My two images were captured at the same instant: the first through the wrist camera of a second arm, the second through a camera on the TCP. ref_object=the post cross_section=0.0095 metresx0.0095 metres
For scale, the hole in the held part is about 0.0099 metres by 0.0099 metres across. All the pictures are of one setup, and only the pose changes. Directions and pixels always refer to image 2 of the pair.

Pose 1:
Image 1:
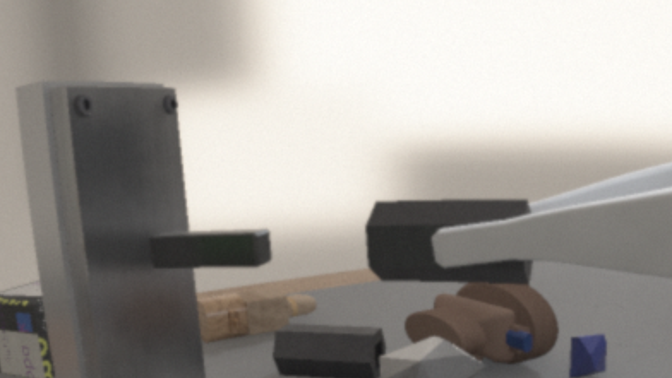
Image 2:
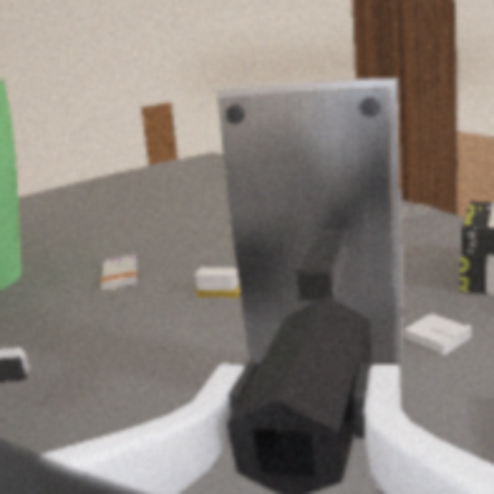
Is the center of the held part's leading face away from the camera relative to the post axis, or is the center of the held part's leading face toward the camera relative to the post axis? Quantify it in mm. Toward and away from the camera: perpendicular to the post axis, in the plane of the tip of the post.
3 mm toward
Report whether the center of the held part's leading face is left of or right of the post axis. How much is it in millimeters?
8 mm right
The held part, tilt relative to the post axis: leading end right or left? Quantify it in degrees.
2.3° right
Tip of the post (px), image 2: [314, 286]
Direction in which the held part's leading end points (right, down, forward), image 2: [0.14, -0.39, 0.91]
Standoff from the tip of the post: 29 mm

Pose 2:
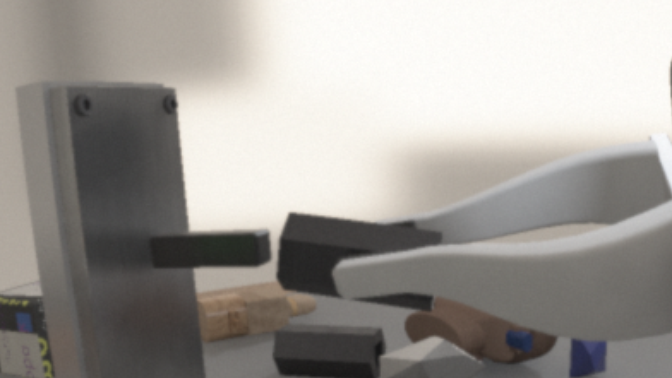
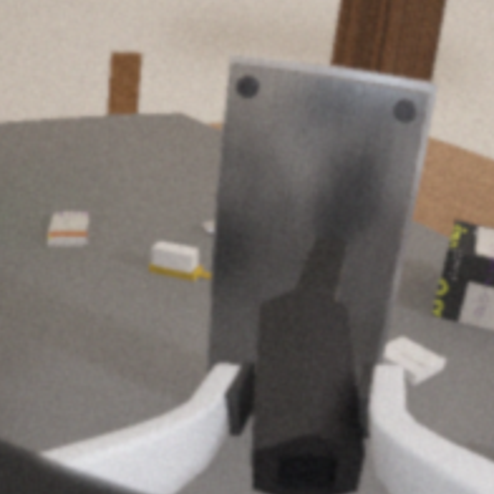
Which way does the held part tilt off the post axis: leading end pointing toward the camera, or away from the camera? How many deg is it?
8.2° toward
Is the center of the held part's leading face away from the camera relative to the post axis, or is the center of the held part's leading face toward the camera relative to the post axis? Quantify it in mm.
1 mm away
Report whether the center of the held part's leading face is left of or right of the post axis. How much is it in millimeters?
1 mm left
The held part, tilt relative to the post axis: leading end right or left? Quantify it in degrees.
11.7° left
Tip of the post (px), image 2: [312, 308]
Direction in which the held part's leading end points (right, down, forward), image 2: [-0.09, -0.57, 0.81]
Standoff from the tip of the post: 7 mm

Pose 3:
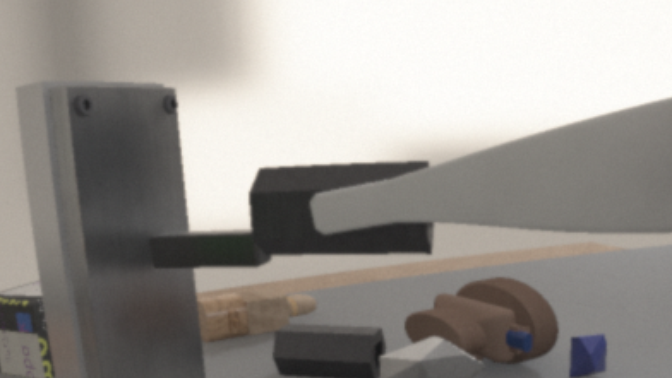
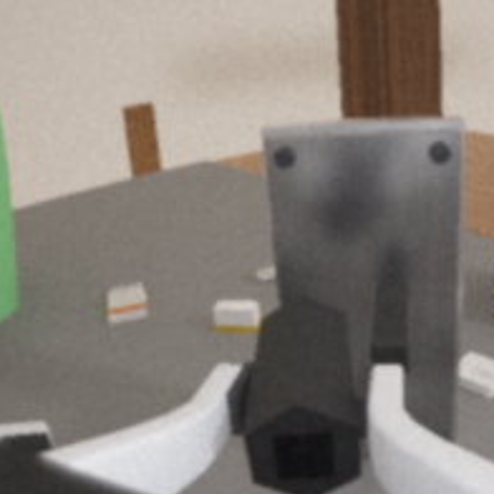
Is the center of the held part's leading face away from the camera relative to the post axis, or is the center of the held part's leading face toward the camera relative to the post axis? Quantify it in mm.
8 mm toward
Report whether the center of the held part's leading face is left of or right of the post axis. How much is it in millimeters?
20 mm left
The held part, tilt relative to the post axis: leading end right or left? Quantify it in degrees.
7.8° left
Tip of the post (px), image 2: [390, 360]
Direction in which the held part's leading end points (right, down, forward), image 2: [-0.07, -0.41, 0.91]
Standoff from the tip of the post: 9 mm

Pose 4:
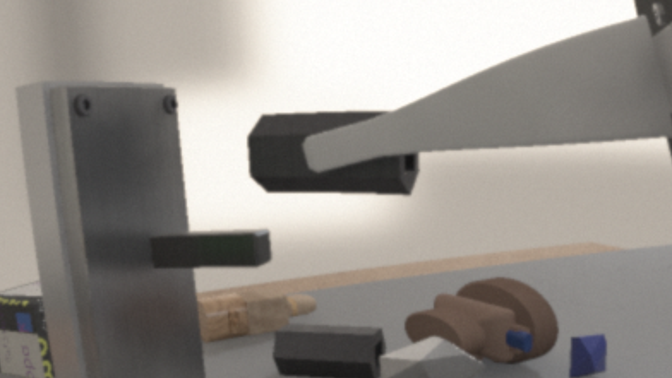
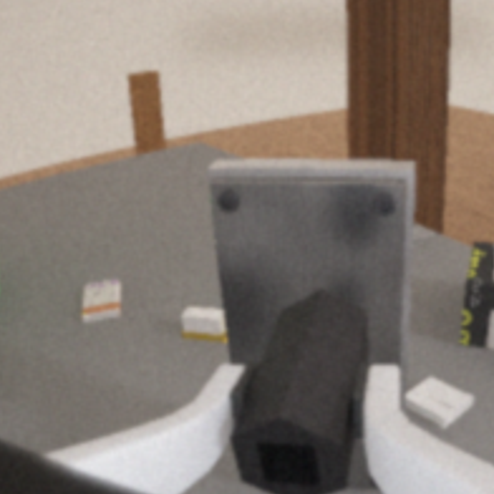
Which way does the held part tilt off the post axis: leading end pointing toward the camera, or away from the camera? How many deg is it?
3.0° toward
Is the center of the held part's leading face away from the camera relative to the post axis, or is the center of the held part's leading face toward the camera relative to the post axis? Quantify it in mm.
26 mm toward
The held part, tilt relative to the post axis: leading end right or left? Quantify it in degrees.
0.7° right
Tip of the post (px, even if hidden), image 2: [318, 417]
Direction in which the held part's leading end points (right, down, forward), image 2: [0.11, -0.49, 0.87]
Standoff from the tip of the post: 1 mm

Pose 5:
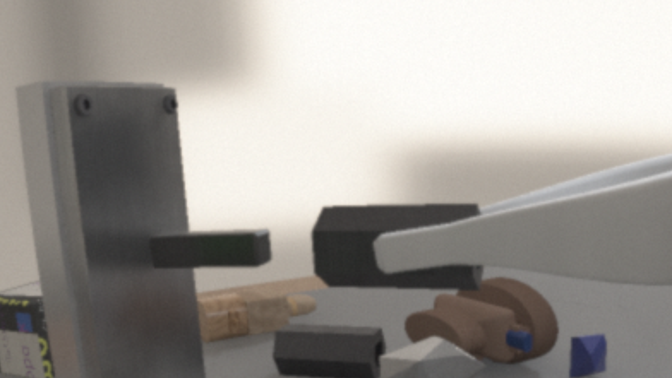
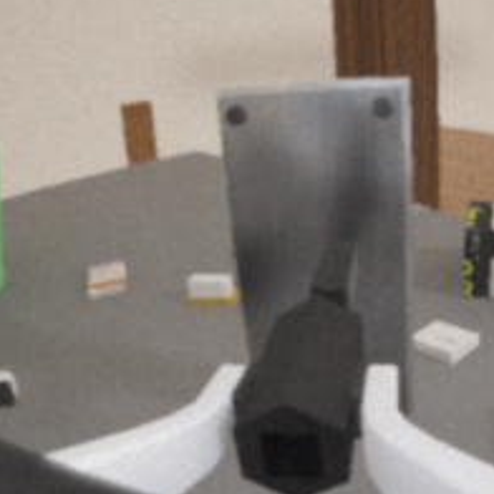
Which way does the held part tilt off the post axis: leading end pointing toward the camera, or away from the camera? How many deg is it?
0.0°
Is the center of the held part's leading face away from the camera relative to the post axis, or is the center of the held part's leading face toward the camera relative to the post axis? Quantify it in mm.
0 mm
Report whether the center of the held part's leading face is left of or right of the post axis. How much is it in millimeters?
0 mm
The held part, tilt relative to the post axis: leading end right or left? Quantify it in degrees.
0.0°
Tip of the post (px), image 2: [329, 303]
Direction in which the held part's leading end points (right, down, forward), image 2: [0.07, -0.41, 0.91]
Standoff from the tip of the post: 17 mm
